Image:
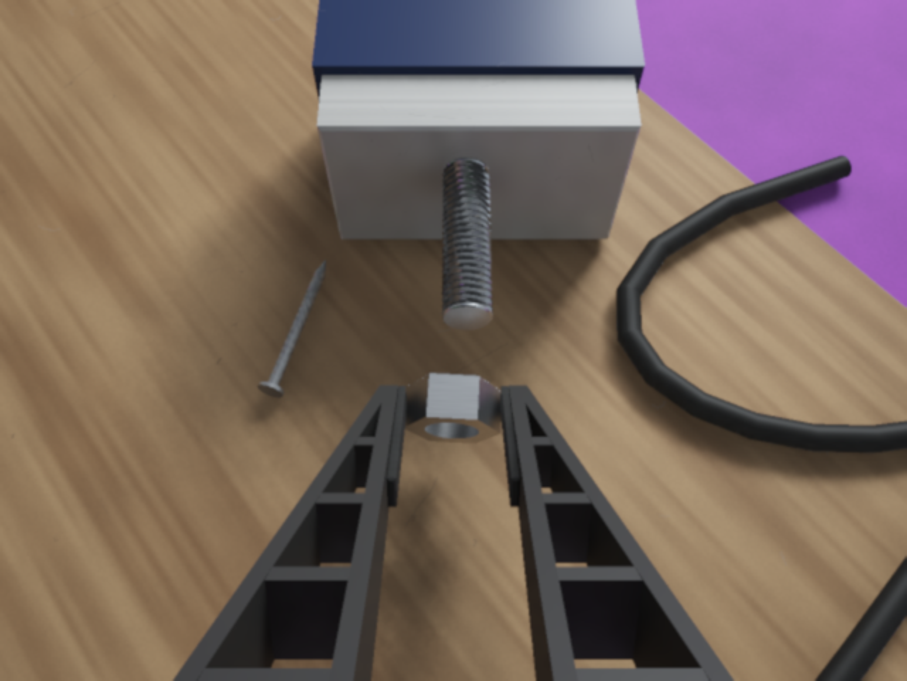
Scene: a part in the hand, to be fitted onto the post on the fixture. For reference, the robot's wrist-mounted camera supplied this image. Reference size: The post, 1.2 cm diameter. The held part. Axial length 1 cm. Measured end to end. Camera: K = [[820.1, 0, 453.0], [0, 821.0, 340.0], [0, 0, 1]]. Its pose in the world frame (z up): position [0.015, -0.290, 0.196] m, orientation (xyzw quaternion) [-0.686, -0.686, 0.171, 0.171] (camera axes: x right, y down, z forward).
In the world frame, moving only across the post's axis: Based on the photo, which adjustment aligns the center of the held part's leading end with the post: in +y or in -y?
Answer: +y
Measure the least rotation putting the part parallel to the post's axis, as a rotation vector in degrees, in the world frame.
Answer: [0, -5, 3]
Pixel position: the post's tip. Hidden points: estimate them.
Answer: (467, 318)
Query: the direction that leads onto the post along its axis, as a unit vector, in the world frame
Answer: [-1.00, 0.00, 0.00]
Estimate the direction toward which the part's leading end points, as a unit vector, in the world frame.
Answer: [-0.99, 0.06, 0.09]
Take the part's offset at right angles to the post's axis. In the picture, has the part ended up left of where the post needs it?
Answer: Yes
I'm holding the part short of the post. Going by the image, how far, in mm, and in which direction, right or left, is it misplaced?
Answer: 3.0 mm, left
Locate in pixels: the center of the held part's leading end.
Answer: (454, 388)
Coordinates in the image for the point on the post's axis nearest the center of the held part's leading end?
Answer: (467, 369)
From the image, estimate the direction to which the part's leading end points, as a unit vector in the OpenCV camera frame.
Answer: [0.06, -0.92, 0.39]
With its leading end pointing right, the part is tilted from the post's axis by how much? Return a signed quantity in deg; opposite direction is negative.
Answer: 3
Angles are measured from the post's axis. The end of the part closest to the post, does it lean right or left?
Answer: It leans right.
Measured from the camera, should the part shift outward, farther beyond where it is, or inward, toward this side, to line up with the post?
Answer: Inward
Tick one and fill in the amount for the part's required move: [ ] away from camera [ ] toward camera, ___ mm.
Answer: Toward camera, 10.0 mm
